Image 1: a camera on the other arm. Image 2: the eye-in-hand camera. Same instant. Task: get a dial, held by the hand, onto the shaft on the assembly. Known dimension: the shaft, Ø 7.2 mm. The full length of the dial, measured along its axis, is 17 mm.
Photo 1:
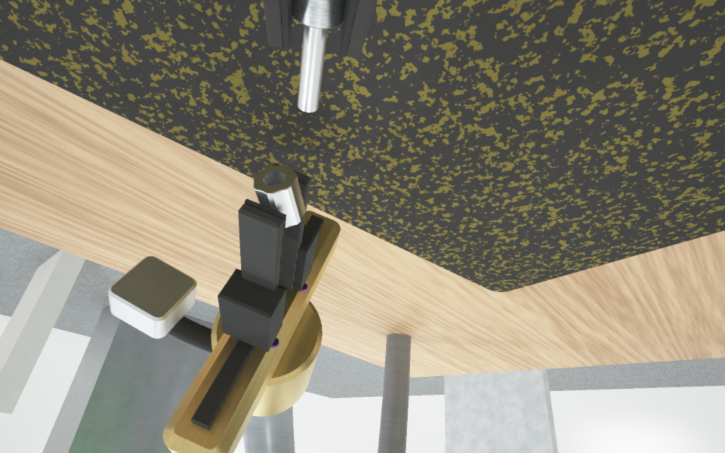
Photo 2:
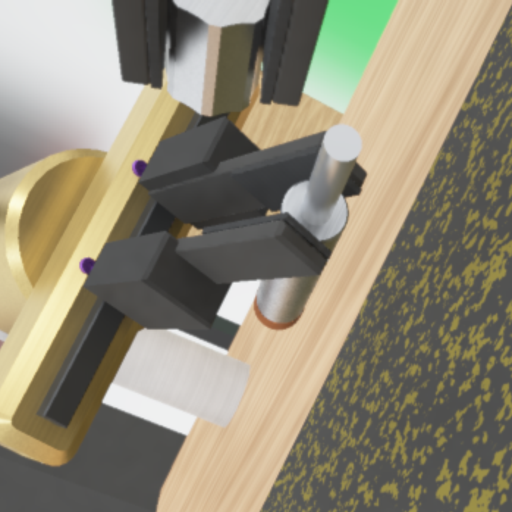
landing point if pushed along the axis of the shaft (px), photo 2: (208, 126)
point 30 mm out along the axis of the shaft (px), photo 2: (382, 42)
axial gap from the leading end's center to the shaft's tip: 14 mm

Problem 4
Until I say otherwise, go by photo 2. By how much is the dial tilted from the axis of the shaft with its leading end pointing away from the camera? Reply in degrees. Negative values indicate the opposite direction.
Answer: -16
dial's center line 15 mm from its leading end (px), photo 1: (283, 210)
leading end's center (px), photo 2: (210, 81)
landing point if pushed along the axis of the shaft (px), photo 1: (275, 145)
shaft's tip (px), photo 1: (307, 106)
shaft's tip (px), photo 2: (342, 142)
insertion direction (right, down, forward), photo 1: [0.18, -0.62, -0.76]
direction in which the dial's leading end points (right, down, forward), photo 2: [-0.19, 0.37, 0.91]
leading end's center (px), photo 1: (274, 178)

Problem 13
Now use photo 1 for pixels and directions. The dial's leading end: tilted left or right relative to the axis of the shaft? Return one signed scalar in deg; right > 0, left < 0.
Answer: -15
